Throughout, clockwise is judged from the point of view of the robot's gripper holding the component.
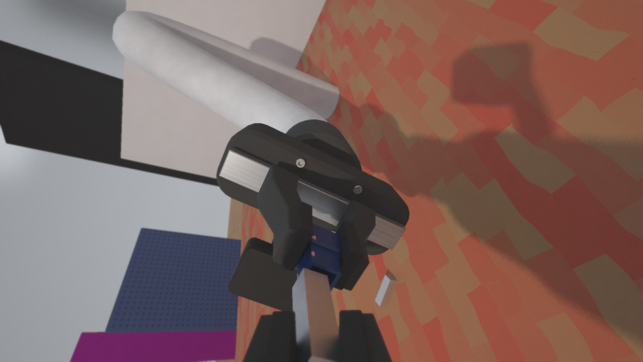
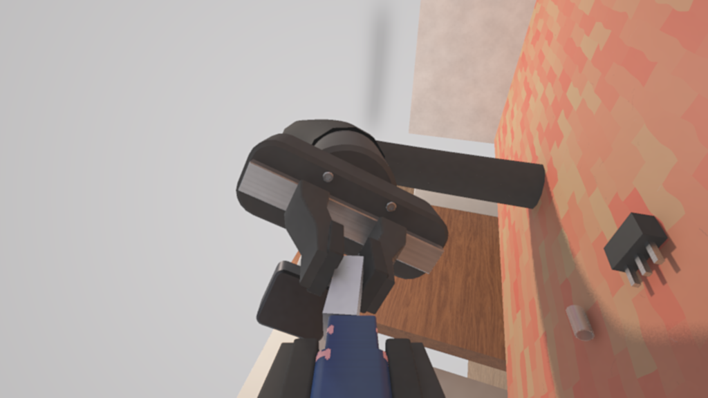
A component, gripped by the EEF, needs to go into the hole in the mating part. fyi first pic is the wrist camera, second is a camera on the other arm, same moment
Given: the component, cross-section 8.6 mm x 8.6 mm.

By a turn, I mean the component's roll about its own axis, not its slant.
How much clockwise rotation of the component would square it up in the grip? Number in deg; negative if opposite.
-27
